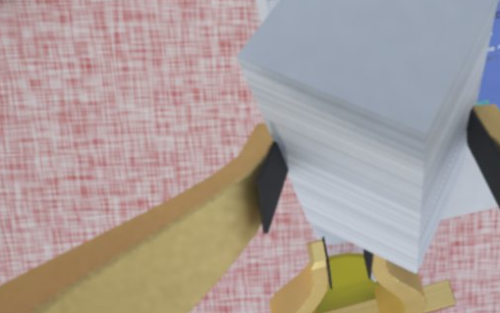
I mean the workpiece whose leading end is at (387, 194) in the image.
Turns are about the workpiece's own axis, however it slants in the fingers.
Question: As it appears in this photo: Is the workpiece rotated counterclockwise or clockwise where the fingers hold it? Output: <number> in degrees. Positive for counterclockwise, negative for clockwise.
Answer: -30

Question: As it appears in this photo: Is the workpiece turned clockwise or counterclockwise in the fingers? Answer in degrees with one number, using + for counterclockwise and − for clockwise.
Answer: -30
